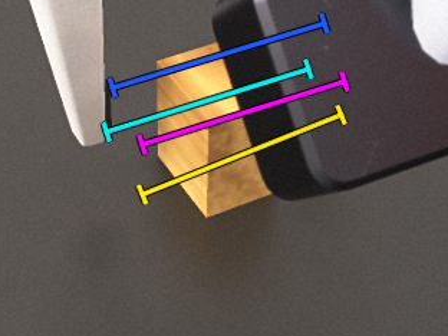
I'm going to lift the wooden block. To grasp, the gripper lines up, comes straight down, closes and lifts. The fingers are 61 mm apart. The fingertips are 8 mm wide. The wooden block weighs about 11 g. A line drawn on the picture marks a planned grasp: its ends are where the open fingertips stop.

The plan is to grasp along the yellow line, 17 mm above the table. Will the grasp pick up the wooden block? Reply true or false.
true
